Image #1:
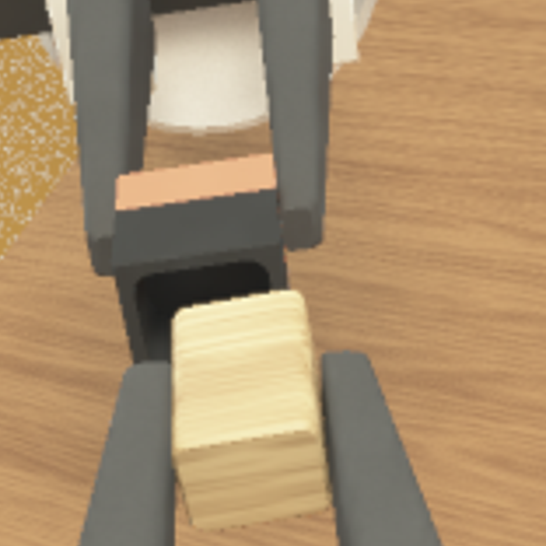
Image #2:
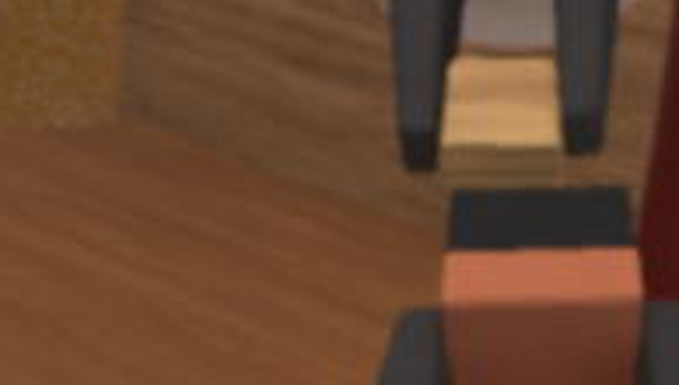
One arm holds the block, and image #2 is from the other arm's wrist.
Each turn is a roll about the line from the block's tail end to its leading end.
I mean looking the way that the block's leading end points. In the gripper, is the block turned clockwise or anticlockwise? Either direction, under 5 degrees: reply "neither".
anticlockwise

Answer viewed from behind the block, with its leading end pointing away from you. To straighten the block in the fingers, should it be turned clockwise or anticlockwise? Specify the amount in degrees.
clockwise, 8 degrees

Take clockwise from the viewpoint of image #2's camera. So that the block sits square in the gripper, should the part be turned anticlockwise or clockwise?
anticlockwise
